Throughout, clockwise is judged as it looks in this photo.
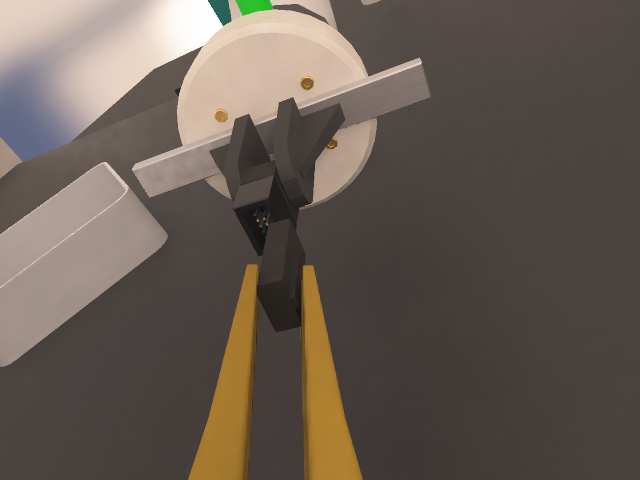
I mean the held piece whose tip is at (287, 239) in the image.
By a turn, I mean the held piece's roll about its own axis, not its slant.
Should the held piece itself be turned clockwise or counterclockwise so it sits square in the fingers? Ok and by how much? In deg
22° clockwise

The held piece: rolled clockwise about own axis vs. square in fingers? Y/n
No
